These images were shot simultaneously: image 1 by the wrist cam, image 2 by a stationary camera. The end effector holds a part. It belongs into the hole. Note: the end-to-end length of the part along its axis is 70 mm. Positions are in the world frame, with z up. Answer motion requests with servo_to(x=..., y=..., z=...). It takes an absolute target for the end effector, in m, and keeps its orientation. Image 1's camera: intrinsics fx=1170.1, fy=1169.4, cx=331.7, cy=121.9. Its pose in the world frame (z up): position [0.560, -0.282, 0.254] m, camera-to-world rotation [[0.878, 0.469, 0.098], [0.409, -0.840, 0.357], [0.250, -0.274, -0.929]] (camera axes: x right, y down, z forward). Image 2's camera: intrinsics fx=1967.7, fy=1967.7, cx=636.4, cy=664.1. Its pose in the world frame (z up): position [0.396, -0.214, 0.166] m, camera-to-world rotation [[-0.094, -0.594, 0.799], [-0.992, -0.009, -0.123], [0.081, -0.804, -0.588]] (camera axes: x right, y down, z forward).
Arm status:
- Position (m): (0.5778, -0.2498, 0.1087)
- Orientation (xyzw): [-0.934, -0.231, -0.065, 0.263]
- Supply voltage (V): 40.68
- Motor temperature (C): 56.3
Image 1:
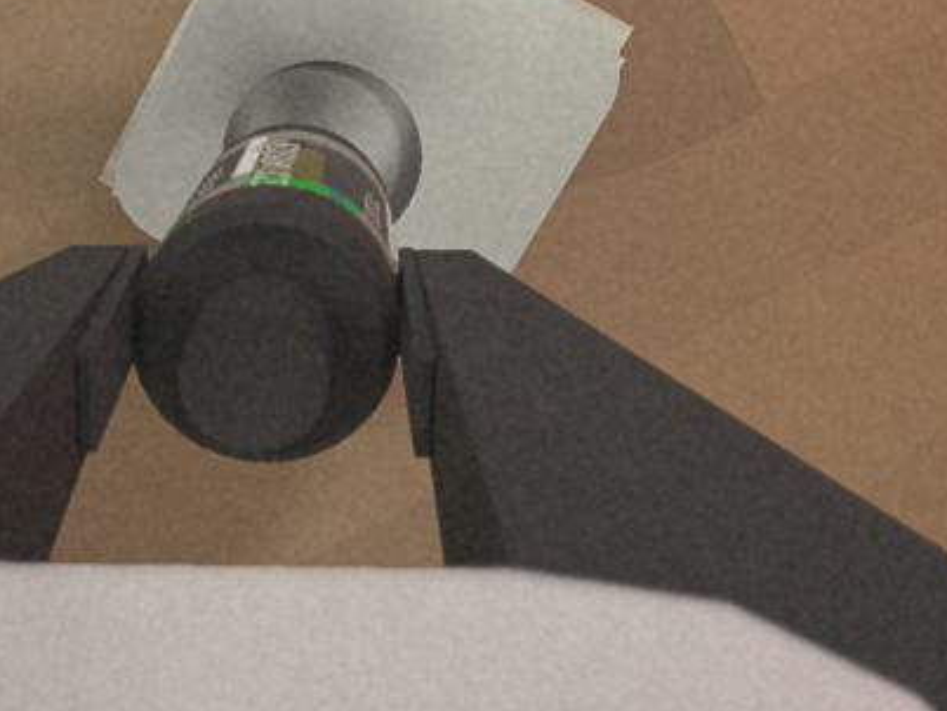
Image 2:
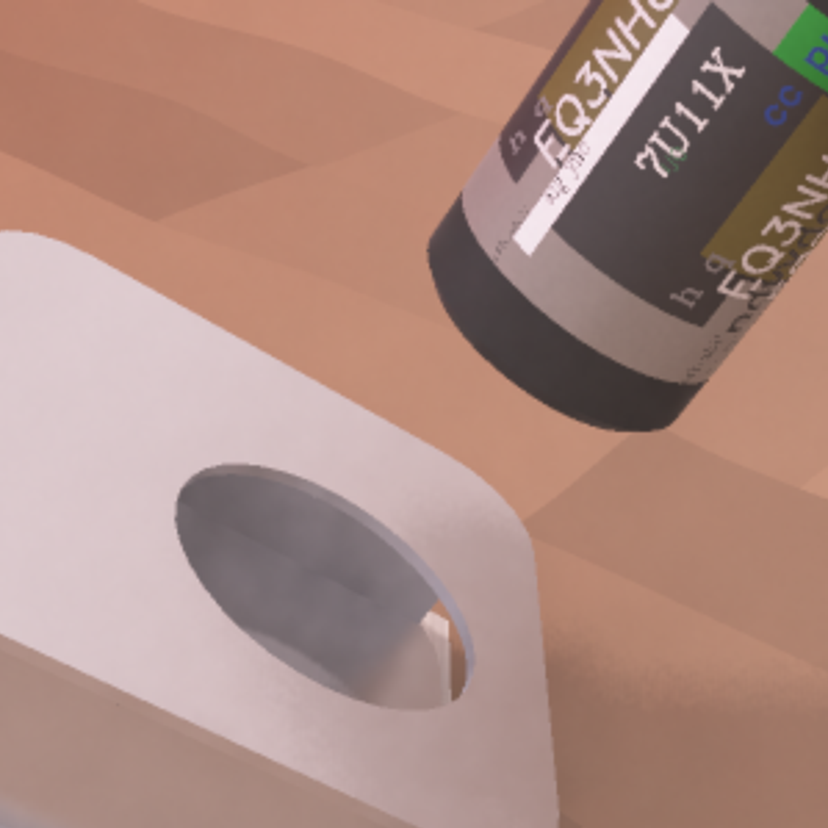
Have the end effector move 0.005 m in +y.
servo_to(x=0.5778, y=-0.2448, z=0.1087)
